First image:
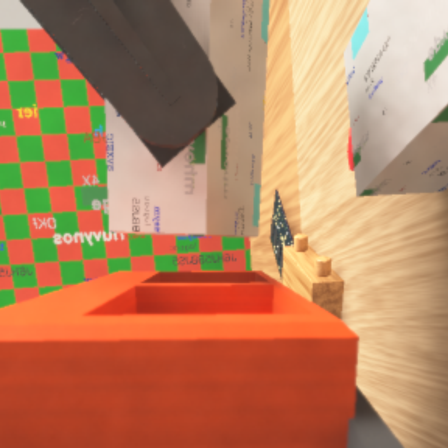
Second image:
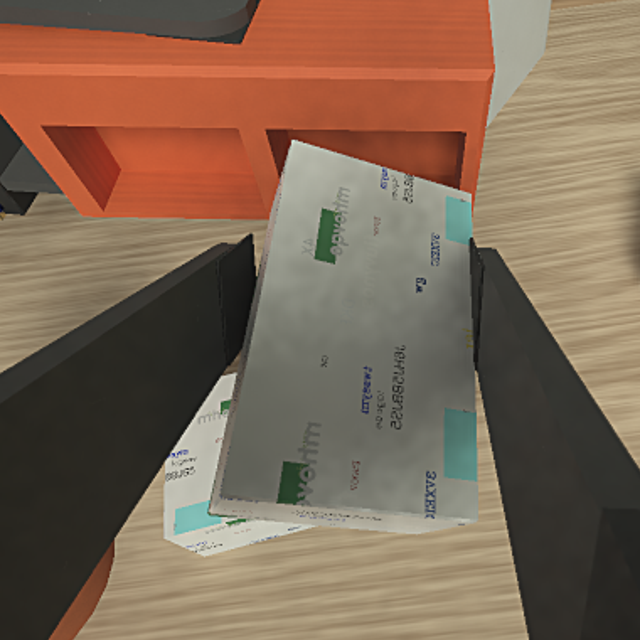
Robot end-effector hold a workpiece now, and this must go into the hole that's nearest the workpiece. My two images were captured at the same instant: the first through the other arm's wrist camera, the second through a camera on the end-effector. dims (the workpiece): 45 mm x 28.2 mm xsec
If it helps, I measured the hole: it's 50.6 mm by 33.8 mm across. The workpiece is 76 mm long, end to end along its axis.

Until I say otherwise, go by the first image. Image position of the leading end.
(191, 235)

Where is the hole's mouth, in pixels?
(206, 276)

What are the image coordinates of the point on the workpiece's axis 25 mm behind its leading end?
(192, 145)

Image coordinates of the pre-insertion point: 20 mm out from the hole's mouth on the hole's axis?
(205, 207)

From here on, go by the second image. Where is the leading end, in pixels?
(367, 200)

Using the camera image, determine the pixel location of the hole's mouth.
(369, 177)

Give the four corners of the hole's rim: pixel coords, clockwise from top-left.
(264, 128), (466, 131), (456, 218), (289, 215)

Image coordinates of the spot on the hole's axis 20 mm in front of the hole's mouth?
(364, 235)

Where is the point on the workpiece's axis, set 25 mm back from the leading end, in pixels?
(359, 284)

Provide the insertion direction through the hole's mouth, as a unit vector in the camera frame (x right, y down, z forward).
[0.03, -0.85, 0.53]

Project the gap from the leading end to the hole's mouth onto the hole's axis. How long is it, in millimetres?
12.1 mm

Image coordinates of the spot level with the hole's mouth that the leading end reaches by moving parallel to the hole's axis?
(370, 166)

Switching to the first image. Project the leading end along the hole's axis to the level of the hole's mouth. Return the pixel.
(192, 276)

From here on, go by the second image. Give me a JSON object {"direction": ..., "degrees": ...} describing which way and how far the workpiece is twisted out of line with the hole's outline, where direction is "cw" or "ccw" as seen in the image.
{"direction": "cw", "degrees": 22.0}

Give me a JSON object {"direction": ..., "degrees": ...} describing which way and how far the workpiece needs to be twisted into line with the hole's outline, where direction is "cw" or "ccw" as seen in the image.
{"direction": "ccw", "degrees": 22.0}

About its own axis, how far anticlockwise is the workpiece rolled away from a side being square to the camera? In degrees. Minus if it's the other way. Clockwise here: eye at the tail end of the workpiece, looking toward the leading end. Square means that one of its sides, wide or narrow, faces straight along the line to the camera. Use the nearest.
-14.7

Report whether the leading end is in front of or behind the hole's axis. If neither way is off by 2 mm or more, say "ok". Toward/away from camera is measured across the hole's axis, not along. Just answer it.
In front

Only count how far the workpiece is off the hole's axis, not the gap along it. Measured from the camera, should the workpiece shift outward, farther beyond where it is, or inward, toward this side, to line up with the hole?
Outward

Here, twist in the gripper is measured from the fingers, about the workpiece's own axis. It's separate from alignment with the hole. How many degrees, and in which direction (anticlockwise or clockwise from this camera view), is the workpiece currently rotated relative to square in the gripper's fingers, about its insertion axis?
22.0°, clockwise

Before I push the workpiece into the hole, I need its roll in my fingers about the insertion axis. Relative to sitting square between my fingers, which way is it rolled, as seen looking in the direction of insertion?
Clockwise

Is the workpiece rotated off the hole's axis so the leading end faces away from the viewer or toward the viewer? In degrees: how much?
2.3° toward

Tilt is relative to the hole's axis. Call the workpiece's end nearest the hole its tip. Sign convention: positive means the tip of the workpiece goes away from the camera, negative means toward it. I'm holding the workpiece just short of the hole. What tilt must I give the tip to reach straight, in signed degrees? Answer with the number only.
2.3

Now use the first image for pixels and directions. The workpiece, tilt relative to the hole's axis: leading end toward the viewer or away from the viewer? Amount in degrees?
1.0° away
